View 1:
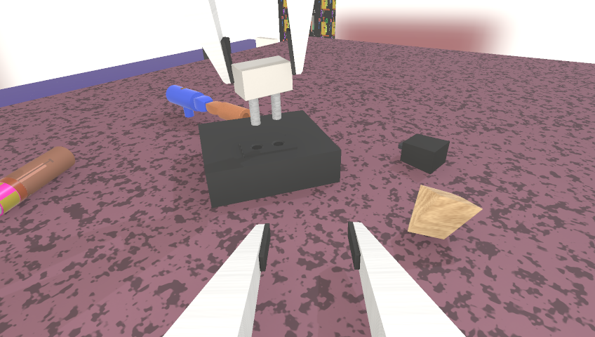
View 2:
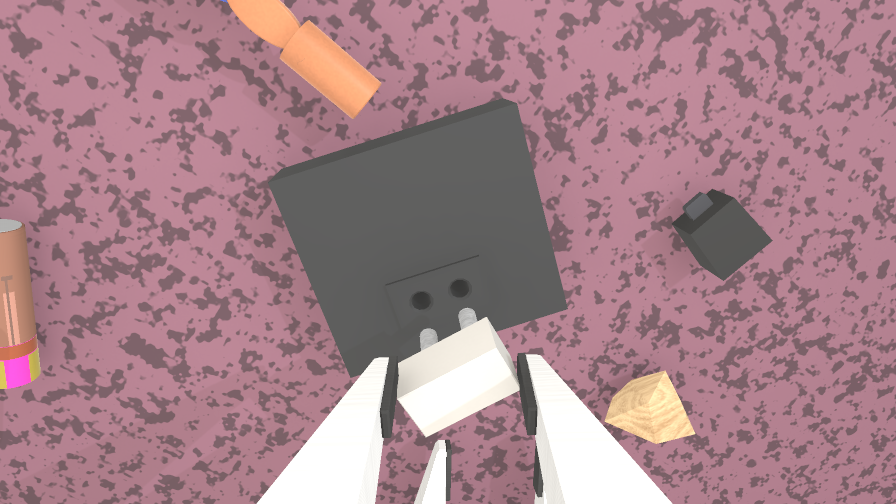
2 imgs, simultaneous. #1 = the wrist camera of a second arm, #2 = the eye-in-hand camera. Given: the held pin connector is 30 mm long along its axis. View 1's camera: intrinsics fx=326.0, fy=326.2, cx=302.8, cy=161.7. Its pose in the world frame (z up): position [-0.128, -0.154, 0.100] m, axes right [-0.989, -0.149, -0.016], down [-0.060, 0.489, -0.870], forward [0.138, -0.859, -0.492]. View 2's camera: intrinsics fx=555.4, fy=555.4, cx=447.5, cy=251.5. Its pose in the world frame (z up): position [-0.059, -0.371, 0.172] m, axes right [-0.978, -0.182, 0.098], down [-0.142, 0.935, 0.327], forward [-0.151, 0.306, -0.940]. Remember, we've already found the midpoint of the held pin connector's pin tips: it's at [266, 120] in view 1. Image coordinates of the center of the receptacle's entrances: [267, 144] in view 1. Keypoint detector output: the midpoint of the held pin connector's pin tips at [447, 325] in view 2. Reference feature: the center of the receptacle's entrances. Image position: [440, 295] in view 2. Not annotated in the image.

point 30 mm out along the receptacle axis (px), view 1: [263, 90]
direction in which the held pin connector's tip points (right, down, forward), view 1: [0.02, 0.83, 0.56]
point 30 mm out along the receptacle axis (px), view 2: [451, 344]
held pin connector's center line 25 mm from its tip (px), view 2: [457, 381]
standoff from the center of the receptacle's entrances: 15 mm
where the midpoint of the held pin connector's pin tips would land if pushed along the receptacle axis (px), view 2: [442, 303]
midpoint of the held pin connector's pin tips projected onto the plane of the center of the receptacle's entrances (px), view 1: [268, 146]

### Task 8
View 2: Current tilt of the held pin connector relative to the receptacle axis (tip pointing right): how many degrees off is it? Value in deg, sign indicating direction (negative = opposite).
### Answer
1

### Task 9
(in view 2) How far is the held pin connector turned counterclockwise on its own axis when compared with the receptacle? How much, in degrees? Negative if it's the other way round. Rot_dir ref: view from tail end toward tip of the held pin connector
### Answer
12

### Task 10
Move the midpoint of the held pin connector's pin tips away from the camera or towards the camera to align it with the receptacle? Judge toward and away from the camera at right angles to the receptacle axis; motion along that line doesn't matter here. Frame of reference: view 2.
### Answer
towards

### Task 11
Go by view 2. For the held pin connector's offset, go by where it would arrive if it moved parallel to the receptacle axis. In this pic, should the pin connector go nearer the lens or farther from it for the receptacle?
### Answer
Nearer

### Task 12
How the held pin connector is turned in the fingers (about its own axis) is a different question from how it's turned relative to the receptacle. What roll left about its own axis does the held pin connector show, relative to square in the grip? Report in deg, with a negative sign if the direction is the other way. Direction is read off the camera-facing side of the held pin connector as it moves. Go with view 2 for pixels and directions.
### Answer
27

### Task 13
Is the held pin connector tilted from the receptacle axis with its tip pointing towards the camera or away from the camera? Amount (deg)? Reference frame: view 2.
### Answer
towards, 4°

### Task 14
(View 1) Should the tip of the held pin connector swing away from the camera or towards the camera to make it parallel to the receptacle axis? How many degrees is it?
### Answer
towards, 4°

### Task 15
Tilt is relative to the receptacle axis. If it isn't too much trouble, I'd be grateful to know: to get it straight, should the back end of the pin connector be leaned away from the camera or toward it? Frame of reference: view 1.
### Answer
Away
